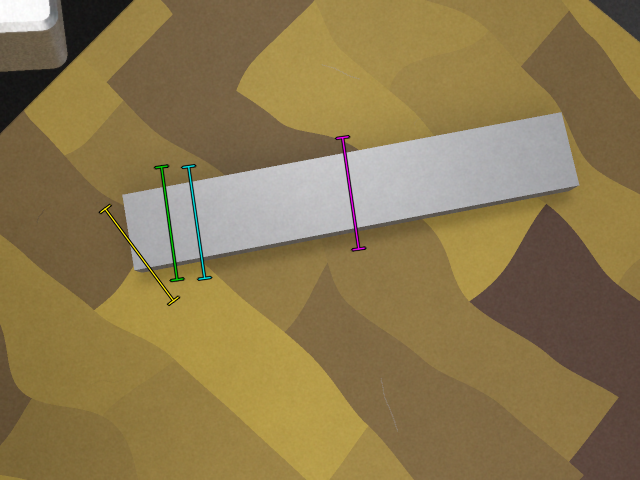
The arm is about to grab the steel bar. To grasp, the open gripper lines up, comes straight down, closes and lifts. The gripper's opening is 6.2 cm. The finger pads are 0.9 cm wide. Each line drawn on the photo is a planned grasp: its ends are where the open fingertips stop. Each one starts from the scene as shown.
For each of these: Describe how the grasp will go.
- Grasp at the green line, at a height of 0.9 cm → It swings in the fingers, since they grip too far from its center of mass.
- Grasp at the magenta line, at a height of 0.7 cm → It's held firmly, and lifts cleanly.
